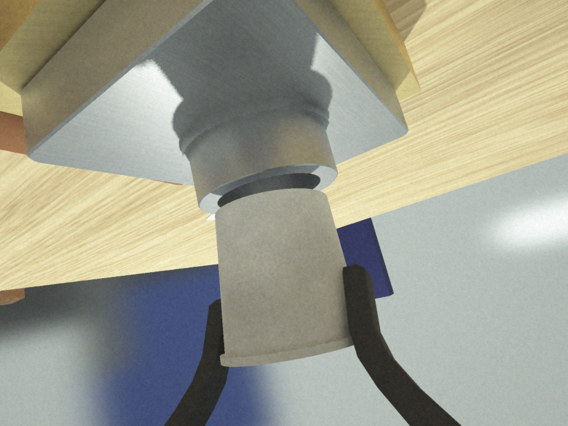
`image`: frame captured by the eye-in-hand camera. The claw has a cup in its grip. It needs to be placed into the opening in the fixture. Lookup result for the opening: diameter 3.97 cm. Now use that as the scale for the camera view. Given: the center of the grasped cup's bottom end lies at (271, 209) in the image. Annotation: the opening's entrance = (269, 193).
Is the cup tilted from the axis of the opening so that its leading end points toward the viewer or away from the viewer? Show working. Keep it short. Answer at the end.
If it were straight, the cup would be seen about 77° from end-on
It's seen about 74° from end-on
Its tail end leans 77 - 74 = 3° toward the viewer, so its leading end points away from the viewer
So: Away
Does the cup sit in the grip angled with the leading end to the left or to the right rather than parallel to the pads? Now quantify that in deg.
Right, 2°
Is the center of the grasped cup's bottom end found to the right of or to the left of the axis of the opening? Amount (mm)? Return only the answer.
Left, 0.6 mm
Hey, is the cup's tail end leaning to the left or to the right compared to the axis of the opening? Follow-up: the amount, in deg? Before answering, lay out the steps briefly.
Leading end at (271, 209)
30 mm back along its center line: (287, 300)
If it were straight, that would be at (293, 299)
The difference has a component of 6.2 px to the left
At about 3.2 px/mm, that's 6.2 / 3.2 = 1.9 mm
Its tail end leans asin(1.9 / 30) = 4° that way, so its leading end points to the right
So: Left, 4°
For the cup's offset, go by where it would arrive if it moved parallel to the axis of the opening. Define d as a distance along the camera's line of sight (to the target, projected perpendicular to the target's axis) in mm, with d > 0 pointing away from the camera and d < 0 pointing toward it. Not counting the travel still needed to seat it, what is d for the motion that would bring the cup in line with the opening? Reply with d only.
14.4
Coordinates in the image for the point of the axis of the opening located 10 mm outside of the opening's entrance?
(275, 218)
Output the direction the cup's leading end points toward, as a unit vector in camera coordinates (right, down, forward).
[-0.17, -0.95, 0.26]
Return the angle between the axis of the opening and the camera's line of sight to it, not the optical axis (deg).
75°
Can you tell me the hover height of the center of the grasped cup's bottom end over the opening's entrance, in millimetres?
9.2 mm
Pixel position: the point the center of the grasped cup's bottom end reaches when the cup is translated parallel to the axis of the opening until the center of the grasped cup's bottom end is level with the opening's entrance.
(265, 183)
